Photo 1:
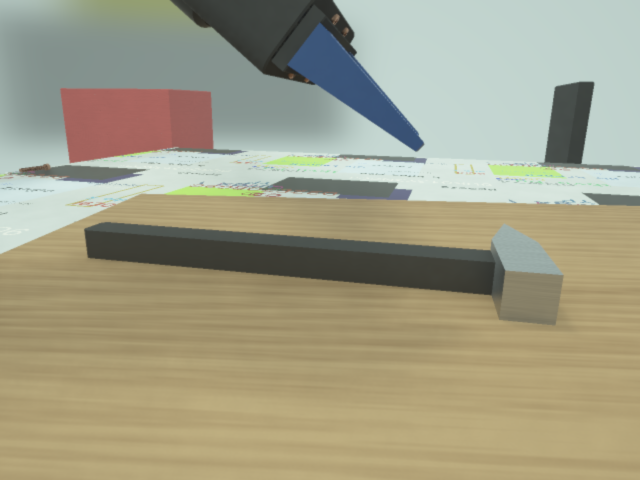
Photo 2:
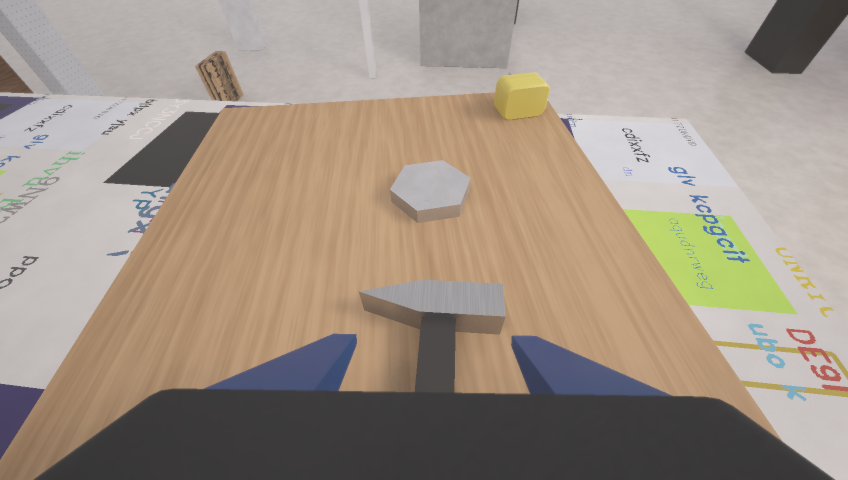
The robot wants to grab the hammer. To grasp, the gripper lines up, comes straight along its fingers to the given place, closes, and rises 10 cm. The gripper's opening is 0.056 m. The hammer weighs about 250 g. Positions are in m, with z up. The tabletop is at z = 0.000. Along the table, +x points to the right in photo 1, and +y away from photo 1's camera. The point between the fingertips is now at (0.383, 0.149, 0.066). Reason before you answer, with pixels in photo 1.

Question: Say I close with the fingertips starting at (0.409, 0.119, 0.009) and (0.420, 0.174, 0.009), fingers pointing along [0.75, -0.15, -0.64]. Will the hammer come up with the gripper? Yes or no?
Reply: Open fingertips: (486, 285) and (472, 247)
Their height above the table: 0.009 m
Way in: clear.
The fingers overlap it by 0.012 m from their tips.
Width at the pads: 0.018 m
Once gripped, the pads press on it head-on.
Weight: about 250 g
Center of mass: (477, 268)
The pads can hold that.
Answer: Yes
